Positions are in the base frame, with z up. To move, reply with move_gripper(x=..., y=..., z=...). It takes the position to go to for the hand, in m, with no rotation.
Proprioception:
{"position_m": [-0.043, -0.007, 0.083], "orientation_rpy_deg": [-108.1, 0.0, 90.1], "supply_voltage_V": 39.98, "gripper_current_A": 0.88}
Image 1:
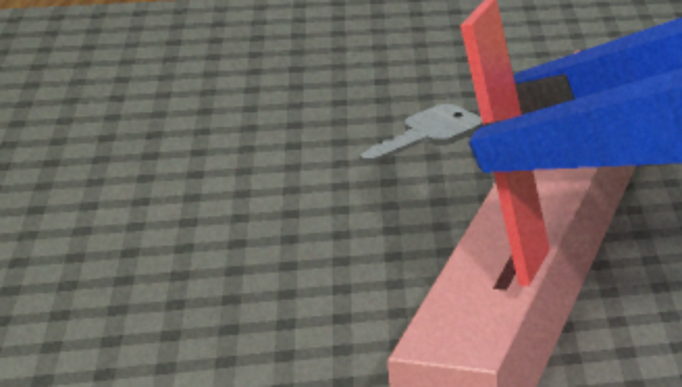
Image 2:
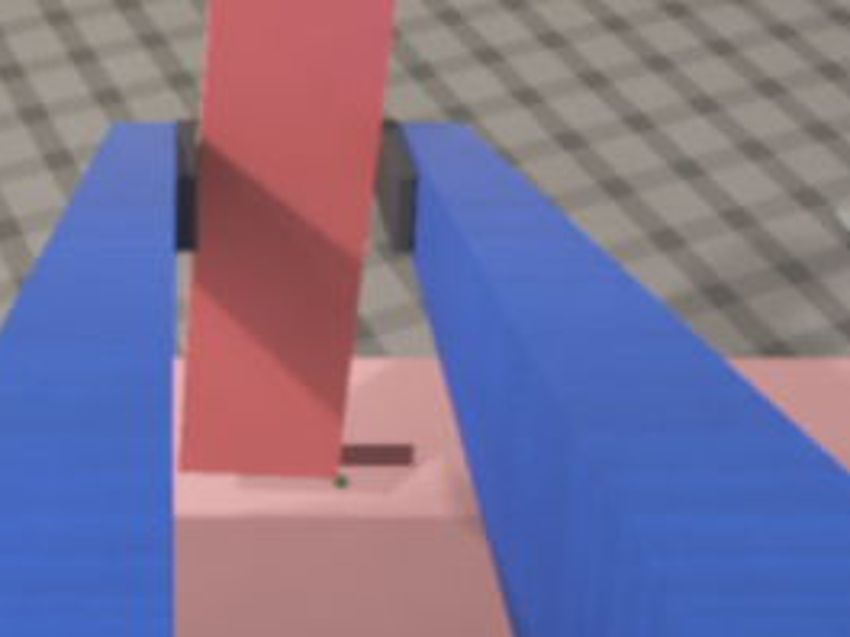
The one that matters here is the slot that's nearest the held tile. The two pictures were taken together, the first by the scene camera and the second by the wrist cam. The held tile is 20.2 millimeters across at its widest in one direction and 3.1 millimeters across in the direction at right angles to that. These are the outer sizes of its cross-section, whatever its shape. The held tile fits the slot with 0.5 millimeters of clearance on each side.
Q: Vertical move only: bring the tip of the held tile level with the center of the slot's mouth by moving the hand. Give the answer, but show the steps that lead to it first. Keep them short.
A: Now at [-0.043, -0.007, 0.083]
Move by [0.000, 0.000, -0.009]
x: -0.043 + 0.000 = -0.043
y: -0.007 + 0.000 = -0.007
z: 0.083 - 0.009 = 0.074
=> move_gripper(x=-0.043, y=-0.007, z=0.074)
